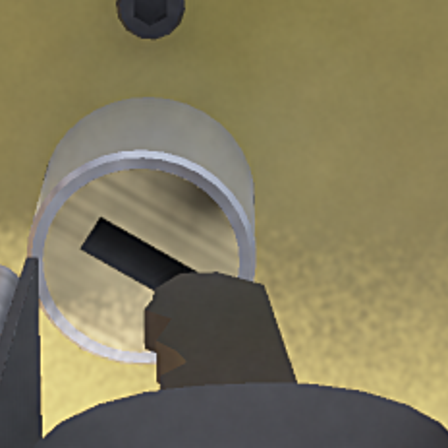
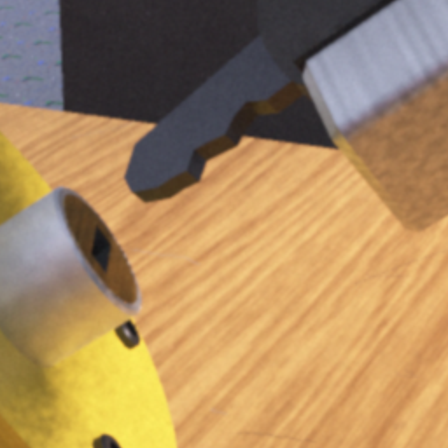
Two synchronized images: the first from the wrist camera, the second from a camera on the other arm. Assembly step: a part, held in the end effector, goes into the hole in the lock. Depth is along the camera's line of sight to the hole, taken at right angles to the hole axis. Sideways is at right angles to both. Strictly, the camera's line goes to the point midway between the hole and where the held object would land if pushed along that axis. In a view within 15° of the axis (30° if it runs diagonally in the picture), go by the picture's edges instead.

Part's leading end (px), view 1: (199, 291)
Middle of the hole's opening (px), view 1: (141, 261)
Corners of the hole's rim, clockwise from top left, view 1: (100, 215), (202, 274), (181, 306), (79, 248)
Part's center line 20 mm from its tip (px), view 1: (227, 407)
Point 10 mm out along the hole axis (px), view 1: (134, 320)
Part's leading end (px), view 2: (134, 190)
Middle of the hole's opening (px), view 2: (101, 249)
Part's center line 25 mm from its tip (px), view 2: (309, 41)
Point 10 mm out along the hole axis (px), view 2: (174, 202)
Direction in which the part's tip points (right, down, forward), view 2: [-0.74, 0.57, 0.35]
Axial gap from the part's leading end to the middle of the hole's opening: 6 mm
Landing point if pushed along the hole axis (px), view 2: (89, 219)
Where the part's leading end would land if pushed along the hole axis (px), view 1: (200, 255)
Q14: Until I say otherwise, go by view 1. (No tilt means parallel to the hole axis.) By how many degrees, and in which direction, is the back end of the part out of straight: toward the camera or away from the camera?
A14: 5°, toward the camera
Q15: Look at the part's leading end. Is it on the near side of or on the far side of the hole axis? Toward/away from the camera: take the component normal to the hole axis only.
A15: Near side
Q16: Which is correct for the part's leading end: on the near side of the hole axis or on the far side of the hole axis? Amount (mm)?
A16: Near side, 1 mm
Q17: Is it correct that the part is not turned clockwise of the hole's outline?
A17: Yes
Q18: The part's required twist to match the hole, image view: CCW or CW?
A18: CW
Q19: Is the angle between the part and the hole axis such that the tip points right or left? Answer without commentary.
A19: Left
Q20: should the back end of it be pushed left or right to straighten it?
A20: left
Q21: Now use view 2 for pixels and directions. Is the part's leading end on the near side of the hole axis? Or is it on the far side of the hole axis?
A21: Far side
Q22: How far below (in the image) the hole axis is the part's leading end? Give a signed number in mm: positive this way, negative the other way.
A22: -4
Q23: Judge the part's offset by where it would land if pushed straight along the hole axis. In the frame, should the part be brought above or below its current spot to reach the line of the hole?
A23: Below
